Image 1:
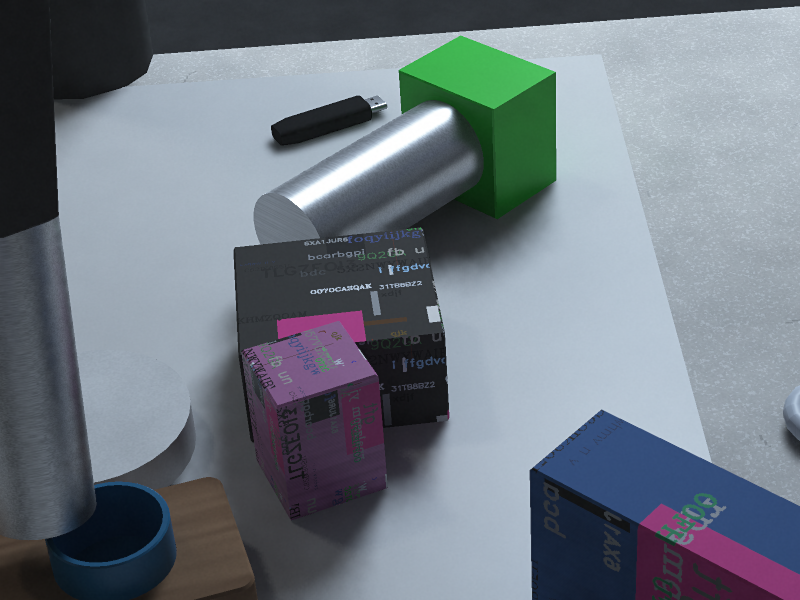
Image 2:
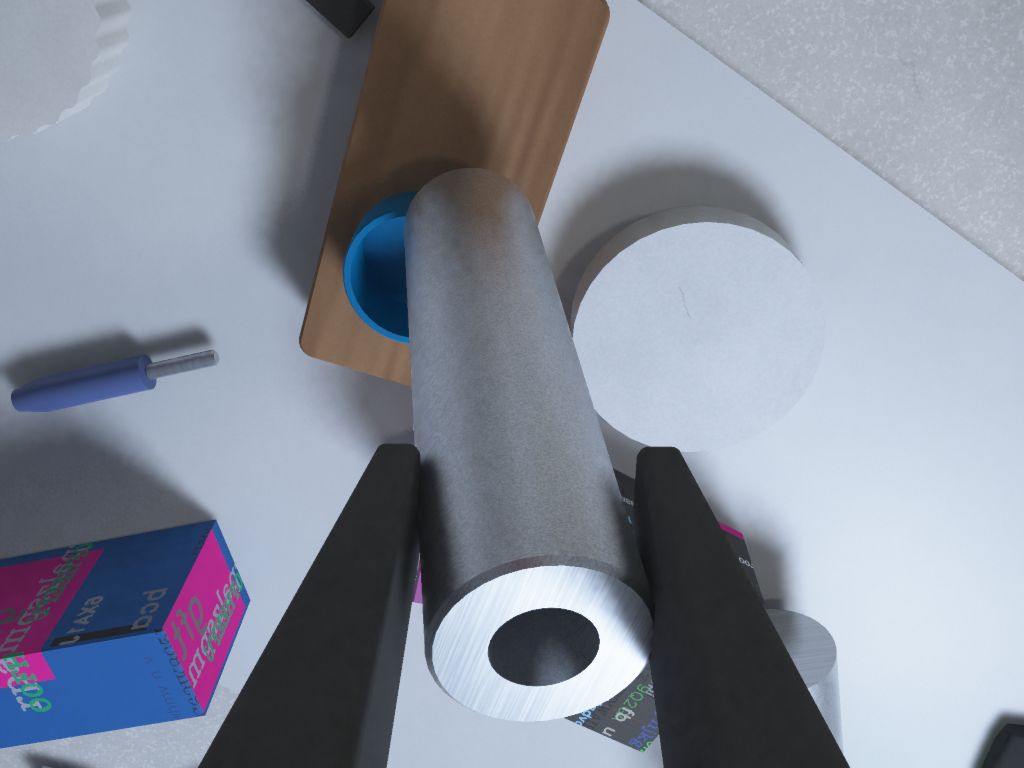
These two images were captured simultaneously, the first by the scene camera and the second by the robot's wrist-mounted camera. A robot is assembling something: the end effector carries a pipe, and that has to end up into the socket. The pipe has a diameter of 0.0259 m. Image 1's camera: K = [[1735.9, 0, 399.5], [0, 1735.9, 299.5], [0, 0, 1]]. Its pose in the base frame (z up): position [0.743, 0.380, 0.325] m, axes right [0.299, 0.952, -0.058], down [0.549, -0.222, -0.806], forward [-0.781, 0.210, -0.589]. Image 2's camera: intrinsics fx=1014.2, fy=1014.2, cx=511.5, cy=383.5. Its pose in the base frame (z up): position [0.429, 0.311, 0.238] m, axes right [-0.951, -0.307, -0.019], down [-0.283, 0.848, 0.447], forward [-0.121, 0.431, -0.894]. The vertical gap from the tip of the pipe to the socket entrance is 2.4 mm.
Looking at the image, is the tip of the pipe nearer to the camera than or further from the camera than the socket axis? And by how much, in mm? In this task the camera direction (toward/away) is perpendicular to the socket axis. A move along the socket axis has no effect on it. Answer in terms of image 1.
8 mm further

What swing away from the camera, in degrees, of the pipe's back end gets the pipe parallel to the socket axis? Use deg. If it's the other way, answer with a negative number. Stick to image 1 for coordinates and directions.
-9

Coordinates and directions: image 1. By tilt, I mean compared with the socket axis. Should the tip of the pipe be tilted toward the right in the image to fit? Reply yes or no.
yes

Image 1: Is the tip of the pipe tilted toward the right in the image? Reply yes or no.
no

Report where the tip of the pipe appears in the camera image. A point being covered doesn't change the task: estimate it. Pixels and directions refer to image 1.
(41, 509)

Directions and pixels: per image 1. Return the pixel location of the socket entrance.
(107, 522)

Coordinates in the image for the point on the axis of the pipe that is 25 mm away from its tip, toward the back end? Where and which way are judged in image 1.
(28, 418)

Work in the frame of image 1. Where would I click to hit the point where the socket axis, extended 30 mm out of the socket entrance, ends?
(86, 426)

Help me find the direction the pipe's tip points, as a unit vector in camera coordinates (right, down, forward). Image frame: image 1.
[0.03, 0.90, 0.44]

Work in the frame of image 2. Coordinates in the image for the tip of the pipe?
(470, 230)

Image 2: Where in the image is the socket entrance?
(415, 278)

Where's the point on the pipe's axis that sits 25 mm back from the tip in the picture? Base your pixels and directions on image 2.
(480, 290)

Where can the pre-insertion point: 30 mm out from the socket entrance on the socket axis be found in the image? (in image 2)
(397, 338)

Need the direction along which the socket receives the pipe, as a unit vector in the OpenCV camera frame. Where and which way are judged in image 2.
[0.02, -0.45, 0.89]

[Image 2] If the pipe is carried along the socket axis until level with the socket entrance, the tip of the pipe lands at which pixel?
(470, 226)

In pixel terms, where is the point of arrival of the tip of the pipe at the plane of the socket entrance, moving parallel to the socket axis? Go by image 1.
(43, 516)

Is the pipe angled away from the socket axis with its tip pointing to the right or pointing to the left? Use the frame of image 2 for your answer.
Left

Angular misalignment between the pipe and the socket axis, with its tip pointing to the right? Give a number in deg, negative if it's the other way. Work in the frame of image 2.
-9

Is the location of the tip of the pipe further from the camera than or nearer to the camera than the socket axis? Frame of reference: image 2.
Nearer

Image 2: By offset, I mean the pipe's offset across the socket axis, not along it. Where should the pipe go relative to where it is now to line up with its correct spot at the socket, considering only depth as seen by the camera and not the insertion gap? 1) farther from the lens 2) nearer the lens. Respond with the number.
1
